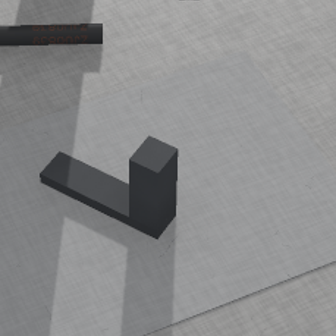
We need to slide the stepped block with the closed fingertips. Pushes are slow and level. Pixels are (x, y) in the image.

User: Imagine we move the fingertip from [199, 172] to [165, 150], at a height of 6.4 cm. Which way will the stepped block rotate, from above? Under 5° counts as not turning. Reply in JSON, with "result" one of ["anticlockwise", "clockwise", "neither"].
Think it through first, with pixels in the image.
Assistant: In the image, it goes mostly left.
The center of mass is at [134, 188]. Projected to the push's height, it's at [134, 150].
The push's line passes above the center of mass.
Pushing left, above the center of mass, turns it counterclockwise.
Answer: {"result": "anticlockwise"}
